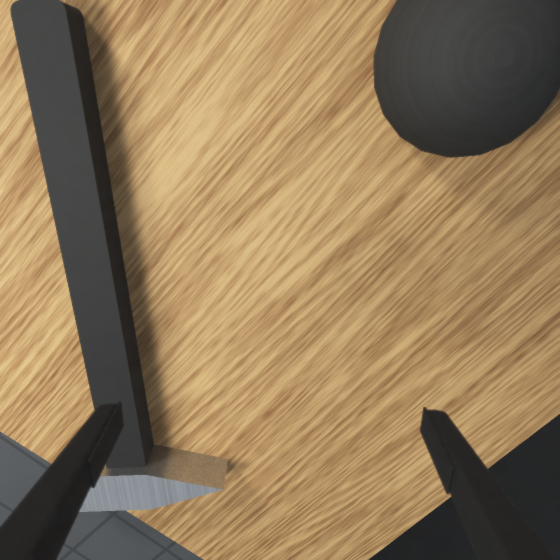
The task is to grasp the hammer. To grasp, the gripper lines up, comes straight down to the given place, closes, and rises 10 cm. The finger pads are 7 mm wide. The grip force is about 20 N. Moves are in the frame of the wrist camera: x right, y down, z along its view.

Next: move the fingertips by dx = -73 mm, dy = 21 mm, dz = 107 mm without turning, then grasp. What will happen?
It's held firmly, and lifts cleanly.

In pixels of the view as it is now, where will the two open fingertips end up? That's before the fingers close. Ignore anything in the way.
(41, 395) and (201, 398)

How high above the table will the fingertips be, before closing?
9 mm
